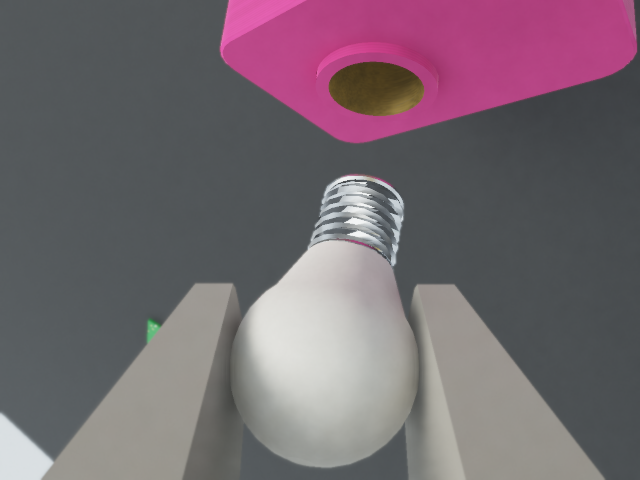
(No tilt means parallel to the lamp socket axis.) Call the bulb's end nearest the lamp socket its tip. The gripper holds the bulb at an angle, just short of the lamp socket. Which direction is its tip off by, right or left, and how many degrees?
Right, 7 degrees
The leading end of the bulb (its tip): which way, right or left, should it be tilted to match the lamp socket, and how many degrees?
Left, 7°
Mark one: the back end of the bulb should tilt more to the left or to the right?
right
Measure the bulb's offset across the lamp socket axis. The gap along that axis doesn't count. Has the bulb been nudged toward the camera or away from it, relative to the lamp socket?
Away from it
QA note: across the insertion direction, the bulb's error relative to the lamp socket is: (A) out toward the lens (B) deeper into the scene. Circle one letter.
B
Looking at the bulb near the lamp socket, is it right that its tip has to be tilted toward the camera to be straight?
Yes
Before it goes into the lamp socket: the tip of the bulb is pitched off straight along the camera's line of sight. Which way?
Away from the lens
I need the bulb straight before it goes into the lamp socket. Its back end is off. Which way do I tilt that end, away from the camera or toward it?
Away from the camera.
